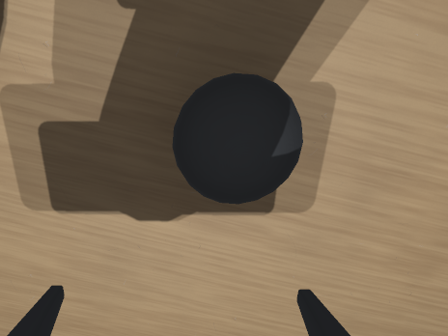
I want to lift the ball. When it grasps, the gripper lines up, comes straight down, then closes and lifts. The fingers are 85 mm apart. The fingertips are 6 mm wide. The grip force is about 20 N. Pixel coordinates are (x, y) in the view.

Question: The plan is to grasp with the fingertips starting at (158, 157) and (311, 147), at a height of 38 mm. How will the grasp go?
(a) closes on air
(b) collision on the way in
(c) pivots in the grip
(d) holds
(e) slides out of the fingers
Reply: d
